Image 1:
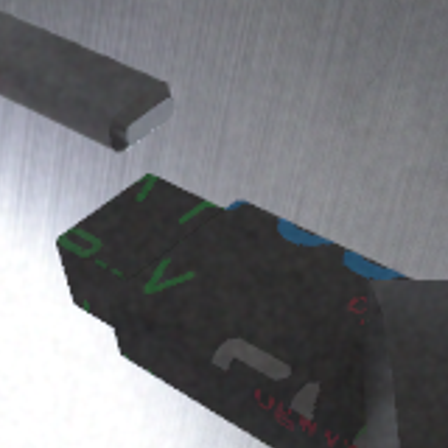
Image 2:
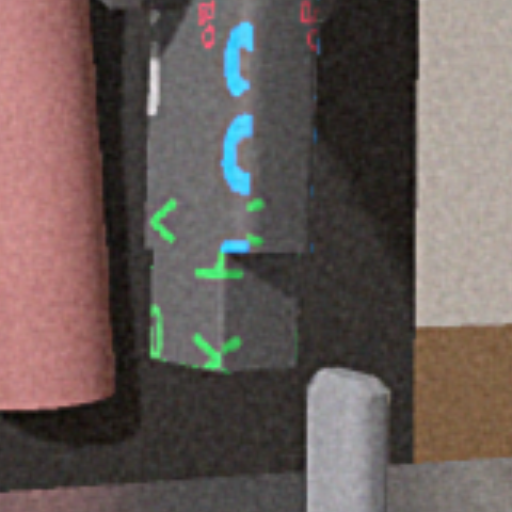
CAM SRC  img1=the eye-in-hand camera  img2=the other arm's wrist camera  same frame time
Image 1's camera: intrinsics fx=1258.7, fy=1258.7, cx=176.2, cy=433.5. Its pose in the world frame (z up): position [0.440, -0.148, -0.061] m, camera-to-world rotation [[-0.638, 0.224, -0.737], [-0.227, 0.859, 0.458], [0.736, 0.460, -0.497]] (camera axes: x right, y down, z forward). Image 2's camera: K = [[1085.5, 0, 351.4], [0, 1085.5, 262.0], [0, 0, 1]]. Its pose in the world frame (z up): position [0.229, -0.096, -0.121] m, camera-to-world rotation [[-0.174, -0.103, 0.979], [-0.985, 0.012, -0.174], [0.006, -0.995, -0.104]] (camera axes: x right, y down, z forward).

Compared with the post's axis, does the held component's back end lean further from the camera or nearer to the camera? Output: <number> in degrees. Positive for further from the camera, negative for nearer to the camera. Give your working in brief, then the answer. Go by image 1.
If it were straight, the held component would be seen about 53° from end-on
It's seen about 48° from end-on
Its back end leans 53 - 48 = 5° nearer to the camera, so its leading end points further from the camera
Final answer: -5
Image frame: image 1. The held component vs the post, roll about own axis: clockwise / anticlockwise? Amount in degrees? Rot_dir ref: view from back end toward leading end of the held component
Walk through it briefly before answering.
Across its leading end, its midline runs from (62, 273) to (157, 205)
Matched to the post, that would run from (62, 272) to (157, 206)
So it's rolled about 1° anticlockwise
Final answer: anticlockwise, 1°
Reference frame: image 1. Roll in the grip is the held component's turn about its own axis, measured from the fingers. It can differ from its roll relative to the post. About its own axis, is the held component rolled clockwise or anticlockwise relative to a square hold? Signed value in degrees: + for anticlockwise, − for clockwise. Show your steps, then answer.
Across its leading end, its midline runs from (62, 273) to (157, 205)
Square in the fingers, that would run from (61, 265) to (158, 213)
So it's rolled about 9° anticlockwise
Final answer: 9
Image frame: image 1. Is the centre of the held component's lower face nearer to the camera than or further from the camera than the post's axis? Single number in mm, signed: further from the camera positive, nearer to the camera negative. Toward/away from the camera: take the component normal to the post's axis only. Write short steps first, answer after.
Image 1: leading end at (111, 238), post at (150, 121)
Image 2: leading end at (222, 363), post at (348, 373)
Let g be the gap along the axis, d the offset away from image 1's camera, and s the offset downward in image 1
s ≈ 12.9 mm
In image 1 it looks 1.1 mm out along the axis: 0.79 g + 0.61 d - 0.04 s = 1.1
In image 2 it looks 1.0 mm out along the axis: 0.98 g - 0.2 d + 0.04 s = 1.0
Solving: g = 0.8 mm, d = 1.6 mm
Final answer: 1.6
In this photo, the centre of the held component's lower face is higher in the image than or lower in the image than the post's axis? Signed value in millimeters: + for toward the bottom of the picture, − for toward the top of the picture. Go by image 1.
12.9
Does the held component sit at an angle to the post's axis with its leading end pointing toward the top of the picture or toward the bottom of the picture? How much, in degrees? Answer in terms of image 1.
0°
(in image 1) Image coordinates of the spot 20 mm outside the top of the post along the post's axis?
(299, 190)
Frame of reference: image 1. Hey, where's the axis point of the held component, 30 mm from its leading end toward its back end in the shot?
(321, 351)
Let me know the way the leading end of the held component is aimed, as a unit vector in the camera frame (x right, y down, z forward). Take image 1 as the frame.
[-0.69, -0.44, 0.57]
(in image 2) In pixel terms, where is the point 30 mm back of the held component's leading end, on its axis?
(230, 70)
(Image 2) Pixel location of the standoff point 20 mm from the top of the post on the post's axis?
(349, 177)
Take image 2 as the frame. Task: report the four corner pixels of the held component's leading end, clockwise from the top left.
(147, 358), (224, 354), (299, 368), (219, 373)
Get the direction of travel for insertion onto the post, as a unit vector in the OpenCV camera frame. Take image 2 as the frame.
[-0.01, 0.99, 0.10]
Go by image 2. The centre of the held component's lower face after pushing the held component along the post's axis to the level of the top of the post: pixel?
(222, 371)
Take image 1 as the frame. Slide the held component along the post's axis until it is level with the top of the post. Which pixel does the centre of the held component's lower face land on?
(105, 235)
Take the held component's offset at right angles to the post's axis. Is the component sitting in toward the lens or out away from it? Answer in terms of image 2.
out
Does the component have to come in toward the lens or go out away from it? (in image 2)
in
